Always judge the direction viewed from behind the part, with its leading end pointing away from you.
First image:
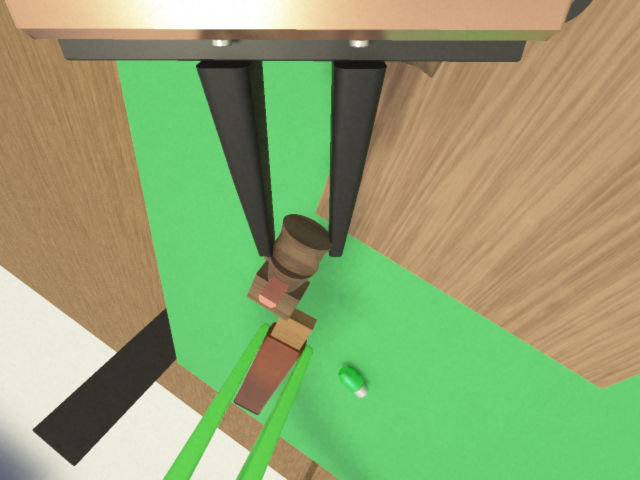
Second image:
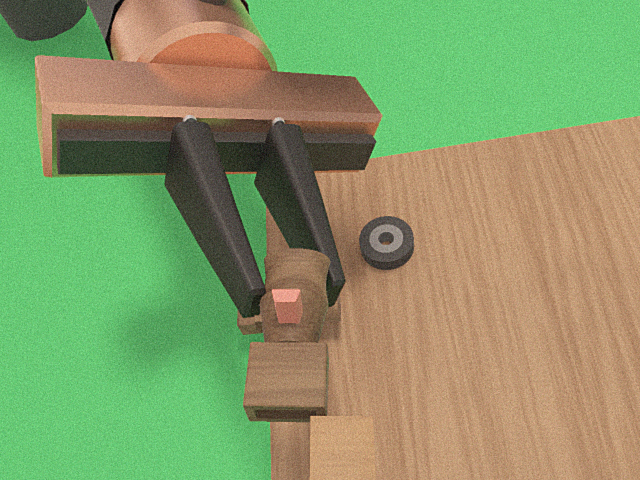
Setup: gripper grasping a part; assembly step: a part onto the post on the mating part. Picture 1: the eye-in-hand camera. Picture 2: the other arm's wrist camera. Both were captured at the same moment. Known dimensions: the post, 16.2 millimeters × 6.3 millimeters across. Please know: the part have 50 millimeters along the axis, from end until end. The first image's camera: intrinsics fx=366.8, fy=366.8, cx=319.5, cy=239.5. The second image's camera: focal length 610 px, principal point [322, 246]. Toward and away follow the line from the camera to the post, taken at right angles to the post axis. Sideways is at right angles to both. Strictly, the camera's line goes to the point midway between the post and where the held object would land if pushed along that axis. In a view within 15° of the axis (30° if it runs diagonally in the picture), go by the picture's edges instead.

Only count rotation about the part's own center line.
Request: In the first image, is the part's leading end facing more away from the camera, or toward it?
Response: Away
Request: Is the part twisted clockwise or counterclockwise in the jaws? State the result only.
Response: Clockwise
